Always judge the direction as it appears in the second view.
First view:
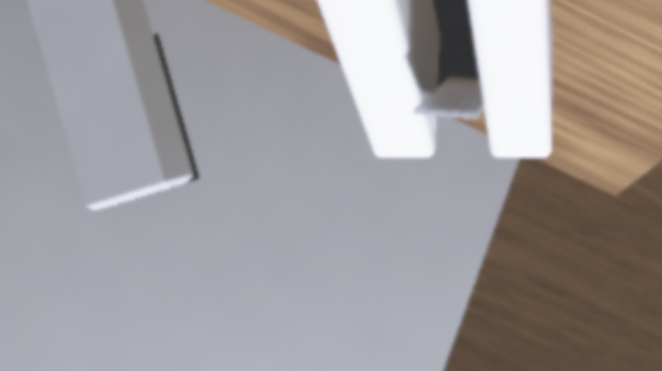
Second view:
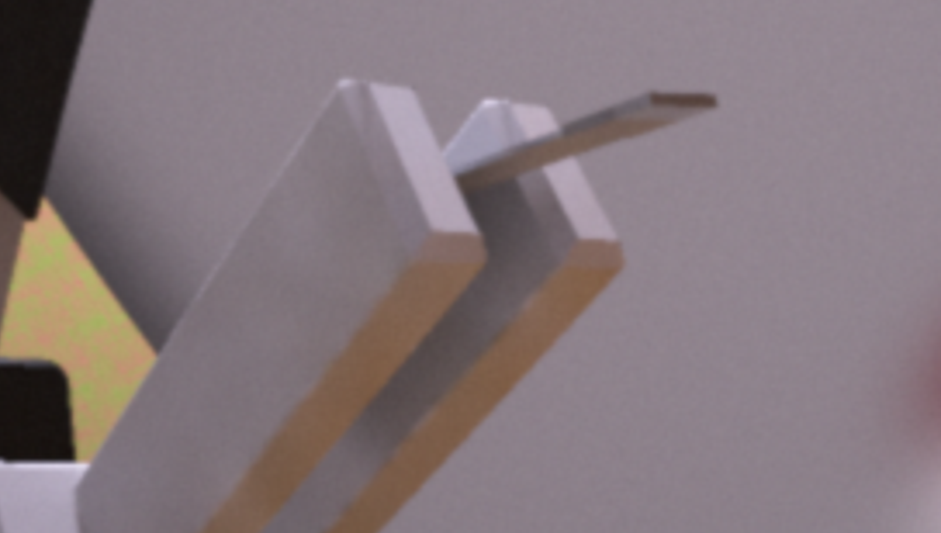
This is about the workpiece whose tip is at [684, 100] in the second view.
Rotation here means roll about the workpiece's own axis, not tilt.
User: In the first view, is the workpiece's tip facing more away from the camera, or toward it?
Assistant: away

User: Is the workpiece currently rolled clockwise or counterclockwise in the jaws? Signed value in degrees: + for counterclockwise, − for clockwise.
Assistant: 4
